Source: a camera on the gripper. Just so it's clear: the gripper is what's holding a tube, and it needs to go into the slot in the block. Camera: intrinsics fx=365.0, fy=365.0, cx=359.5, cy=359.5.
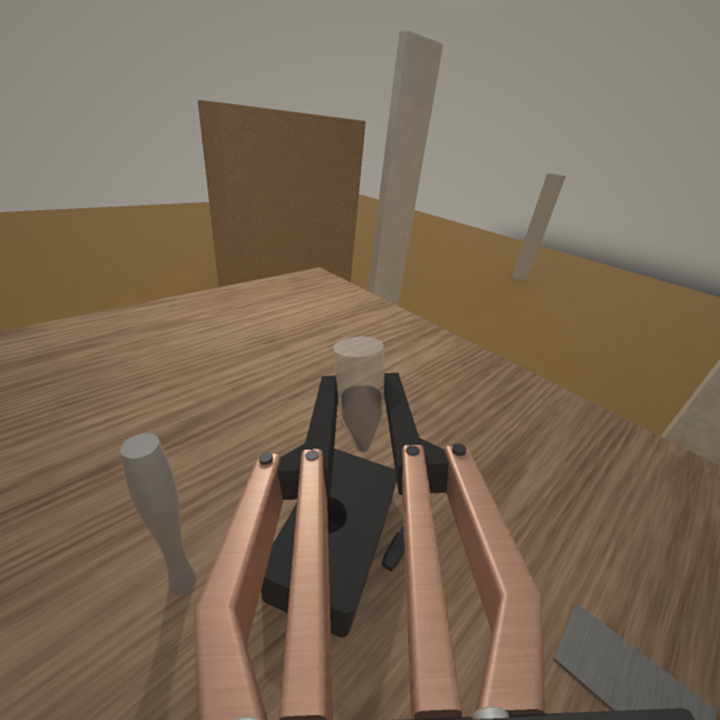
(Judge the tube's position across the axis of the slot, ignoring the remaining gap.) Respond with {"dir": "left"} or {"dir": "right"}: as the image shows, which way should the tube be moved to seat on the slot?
{"dir": "left"}
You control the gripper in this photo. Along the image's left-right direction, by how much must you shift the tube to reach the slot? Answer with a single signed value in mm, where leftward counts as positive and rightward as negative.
+17 mm
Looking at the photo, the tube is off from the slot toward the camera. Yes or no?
Yes
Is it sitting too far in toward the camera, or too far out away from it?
Too far in toward the camera
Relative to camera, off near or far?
Near
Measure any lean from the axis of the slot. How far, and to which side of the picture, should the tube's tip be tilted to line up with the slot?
9° to the left
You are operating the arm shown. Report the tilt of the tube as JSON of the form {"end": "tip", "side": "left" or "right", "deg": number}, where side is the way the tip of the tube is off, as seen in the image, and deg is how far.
{"end": "tip", "side": "right", "deg": 9}
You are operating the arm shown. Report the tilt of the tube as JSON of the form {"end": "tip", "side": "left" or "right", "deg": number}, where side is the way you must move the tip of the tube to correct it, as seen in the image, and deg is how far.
{"end": "tip", "side": "left", "deg": 9}
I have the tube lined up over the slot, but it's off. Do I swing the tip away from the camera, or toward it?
Away from the camera.
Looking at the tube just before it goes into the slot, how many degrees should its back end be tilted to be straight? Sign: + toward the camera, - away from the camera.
+7°
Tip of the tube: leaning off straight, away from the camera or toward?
Toward
